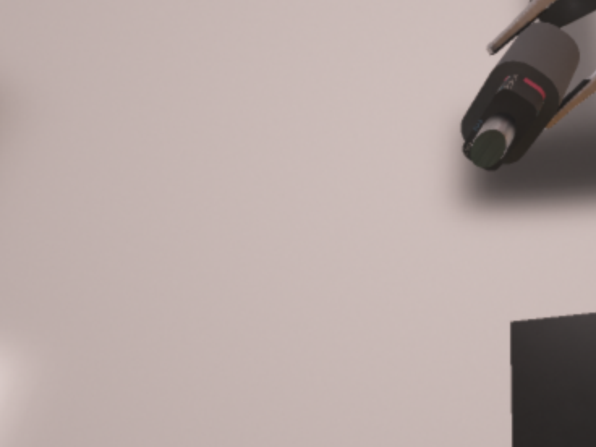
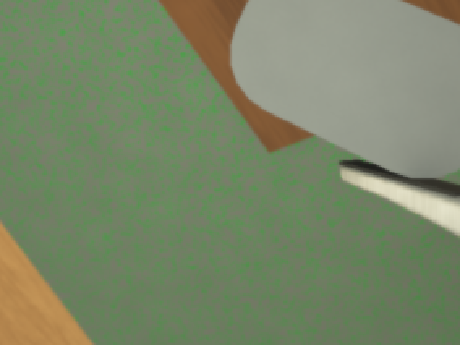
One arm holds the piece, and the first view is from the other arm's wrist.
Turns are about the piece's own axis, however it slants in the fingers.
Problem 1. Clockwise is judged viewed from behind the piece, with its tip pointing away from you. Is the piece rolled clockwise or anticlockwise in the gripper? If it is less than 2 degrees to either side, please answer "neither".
Clockwise
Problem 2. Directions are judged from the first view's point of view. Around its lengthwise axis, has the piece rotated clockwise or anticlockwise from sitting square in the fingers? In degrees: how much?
25 degrees anticlockwise
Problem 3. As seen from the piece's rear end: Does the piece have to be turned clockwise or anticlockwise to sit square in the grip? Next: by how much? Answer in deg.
25 degrees anticlockwise
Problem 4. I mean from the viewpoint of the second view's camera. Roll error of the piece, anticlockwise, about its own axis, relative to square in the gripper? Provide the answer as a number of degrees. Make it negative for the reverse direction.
-25
